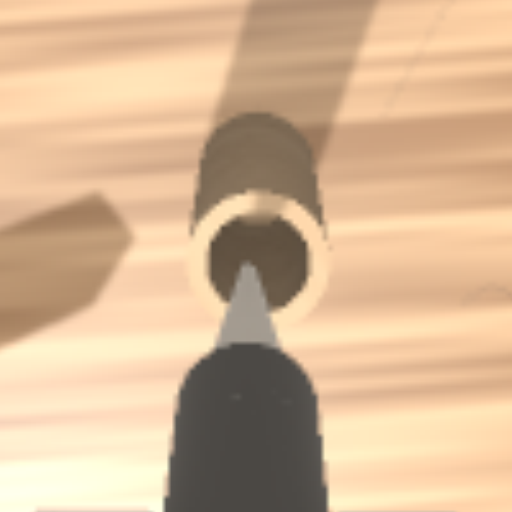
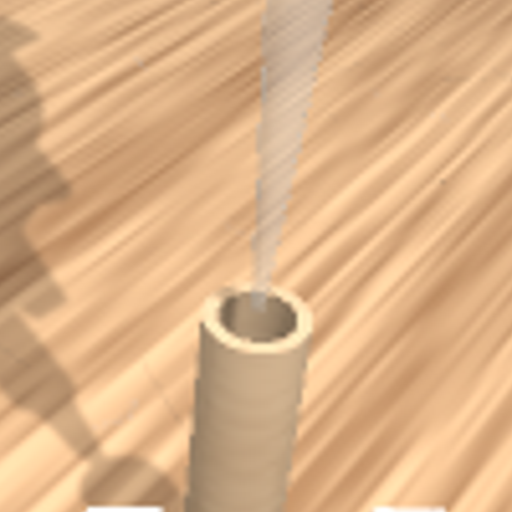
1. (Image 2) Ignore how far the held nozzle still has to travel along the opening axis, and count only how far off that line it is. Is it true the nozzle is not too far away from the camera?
Yes

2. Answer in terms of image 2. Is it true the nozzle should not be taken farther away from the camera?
No

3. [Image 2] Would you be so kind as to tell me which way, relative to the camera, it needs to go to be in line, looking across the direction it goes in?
Away from the camera
